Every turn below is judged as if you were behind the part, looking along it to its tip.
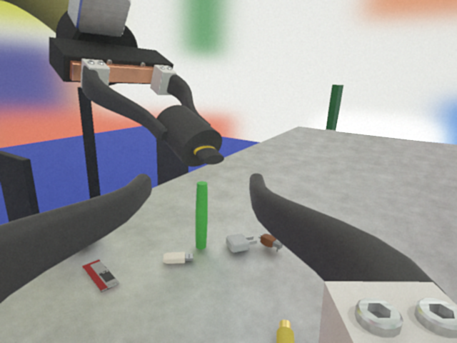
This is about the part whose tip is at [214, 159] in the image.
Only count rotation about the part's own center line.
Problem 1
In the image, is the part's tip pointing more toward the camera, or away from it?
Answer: toward
